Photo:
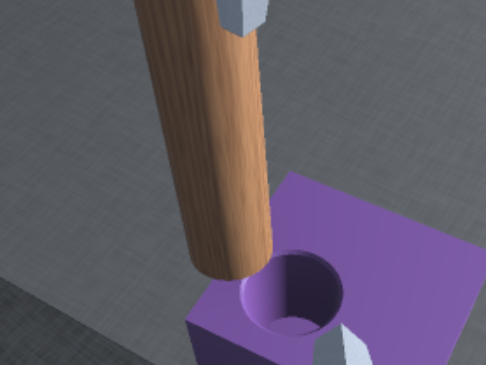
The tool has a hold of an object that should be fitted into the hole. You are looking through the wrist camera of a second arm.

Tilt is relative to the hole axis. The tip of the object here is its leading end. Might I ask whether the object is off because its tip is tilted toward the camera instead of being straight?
Yes
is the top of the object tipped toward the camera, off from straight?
no
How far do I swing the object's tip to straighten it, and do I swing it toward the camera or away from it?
8°, away from the camera
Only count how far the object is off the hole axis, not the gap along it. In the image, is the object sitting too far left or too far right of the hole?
Left
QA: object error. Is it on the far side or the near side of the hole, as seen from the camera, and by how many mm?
Far side, 12.3 mm
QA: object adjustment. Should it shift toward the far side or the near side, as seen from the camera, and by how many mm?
Near side, 12.3 mm
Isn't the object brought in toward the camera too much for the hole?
No
